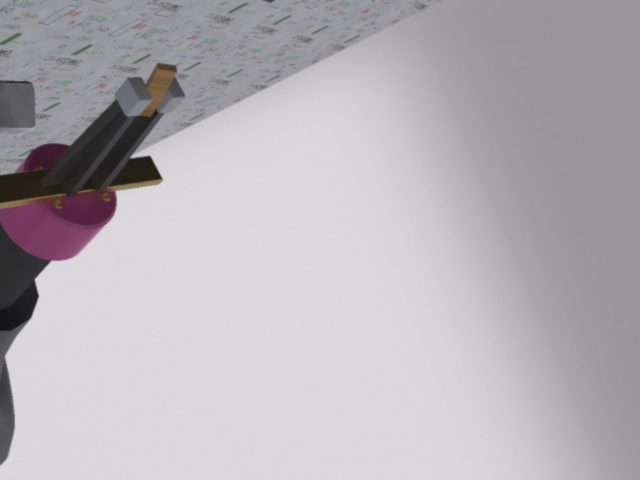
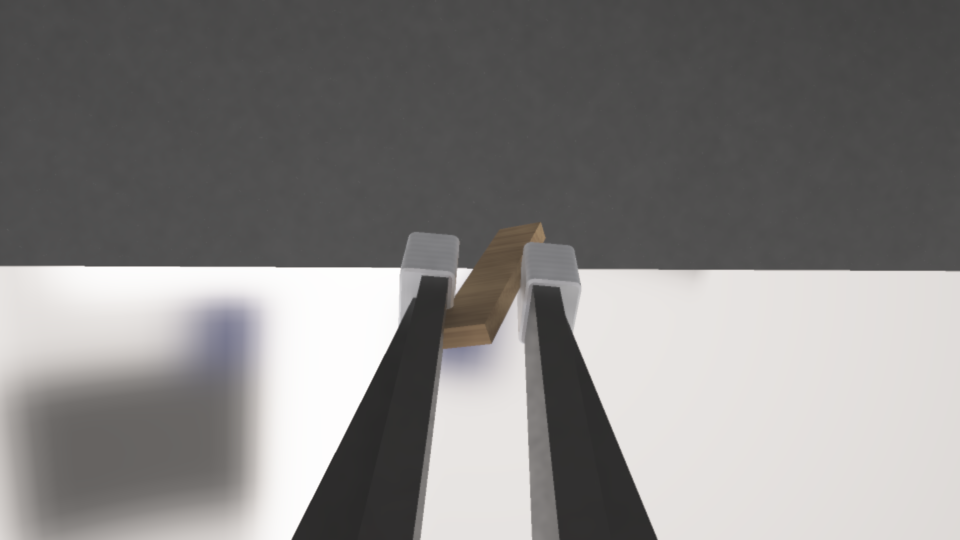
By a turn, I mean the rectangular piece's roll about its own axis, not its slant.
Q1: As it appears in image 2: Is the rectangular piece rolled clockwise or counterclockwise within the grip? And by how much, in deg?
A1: 23.3 degrees counterclockwise
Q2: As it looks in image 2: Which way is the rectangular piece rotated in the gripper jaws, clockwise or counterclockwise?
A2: Counterclockwise
